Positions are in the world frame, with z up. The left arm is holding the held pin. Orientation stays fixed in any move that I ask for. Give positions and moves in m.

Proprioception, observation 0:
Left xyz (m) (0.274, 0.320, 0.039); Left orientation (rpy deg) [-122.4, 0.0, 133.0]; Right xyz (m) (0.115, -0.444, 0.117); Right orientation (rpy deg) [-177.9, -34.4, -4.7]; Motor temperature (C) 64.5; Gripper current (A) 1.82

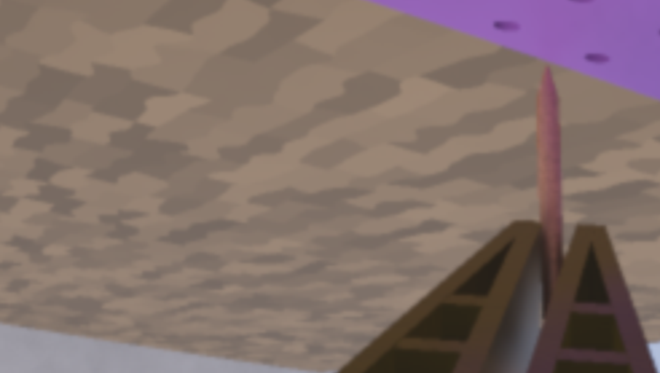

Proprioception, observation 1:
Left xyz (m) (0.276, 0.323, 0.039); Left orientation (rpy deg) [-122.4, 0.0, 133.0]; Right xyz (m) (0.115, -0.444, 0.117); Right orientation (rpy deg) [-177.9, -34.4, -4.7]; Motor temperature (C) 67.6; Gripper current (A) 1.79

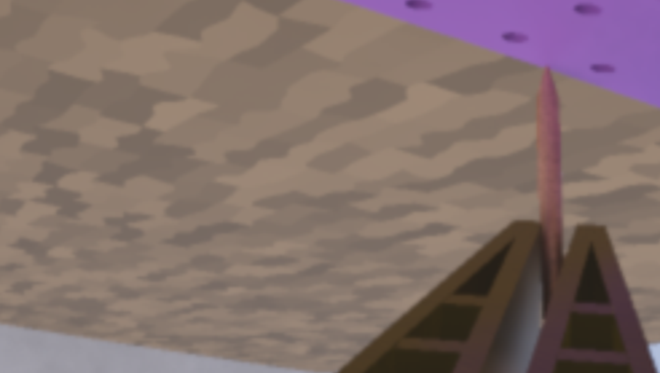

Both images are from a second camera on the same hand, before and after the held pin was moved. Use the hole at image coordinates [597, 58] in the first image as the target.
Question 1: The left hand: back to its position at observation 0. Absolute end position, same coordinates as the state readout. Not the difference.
(0.274, 0.320, 0.039)
